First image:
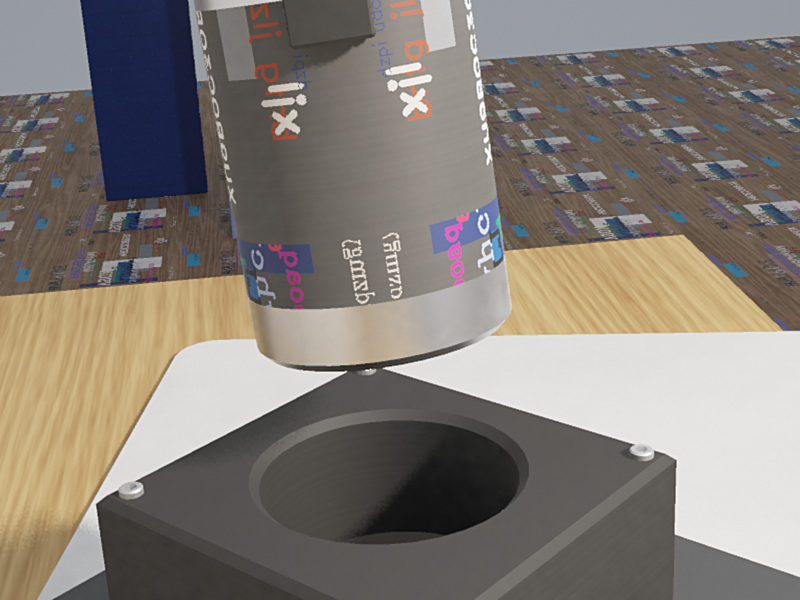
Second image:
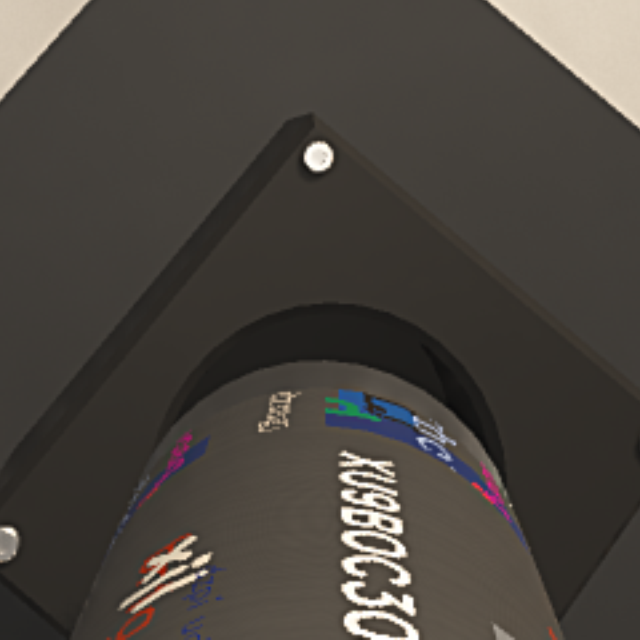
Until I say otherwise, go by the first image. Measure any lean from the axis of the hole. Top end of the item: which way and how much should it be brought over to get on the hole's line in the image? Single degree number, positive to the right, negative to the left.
6°
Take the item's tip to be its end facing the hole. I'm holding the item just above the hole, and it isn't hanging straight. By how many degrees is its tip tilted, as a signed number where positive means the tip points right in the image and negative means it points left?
6°
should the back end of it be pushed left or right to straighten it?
right
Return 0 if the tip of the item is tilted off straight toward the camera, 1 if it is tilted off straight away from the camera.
0
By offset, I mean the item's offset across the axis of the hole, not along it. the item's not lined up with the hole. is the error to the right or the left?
to the right
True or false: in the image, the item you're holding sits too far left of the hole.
False
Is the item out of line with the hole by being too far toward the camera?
No
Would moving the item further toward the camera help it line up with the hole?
Yes
